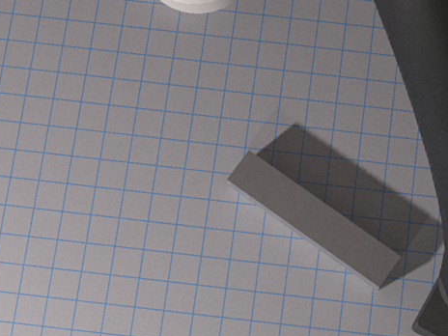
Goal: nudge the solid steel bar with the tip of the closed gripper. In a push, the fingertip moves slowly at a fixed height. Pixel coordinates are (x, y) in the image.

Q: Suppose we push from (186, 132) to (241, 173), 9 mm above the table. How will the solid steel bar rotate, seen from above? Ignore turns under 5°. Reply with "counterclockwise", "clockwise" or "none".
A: none
